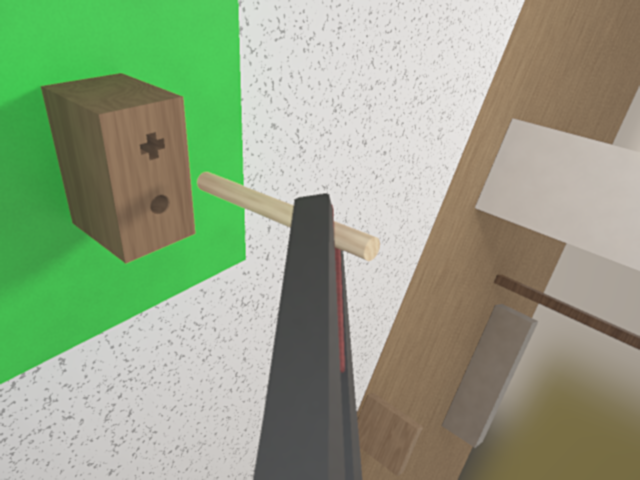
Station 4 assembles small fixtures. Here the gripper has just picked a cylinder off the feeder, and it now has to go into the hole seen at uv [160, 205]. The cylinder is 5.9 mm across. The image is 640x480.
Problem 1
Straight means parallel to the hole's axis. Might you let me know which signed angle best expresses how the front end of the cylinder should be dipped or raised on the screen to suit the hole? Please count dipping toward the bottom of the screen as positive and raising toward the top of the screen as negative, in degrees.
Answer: -3°
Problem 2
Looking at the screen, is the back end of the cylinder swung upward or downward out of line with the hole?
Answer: upward
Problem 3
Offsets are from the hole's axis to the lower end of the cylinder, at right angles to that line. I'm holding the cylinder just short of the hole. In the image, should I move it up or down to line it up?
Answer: down
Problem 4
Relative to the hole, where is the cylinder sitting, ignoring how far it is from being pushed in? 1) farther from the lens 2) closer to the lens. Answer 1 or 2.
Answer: 1
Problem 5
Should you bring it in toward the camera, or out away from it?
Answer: In toward the camera
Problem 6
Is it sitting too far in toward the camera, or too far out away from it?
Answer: Too far out away from it
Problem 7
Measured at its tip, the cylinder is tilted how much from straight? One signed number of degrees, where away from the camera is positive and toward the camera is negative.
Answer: +5°
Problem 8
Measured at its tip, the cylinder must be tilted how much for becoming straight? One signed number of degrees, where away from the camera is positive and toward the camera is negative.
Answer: -5°
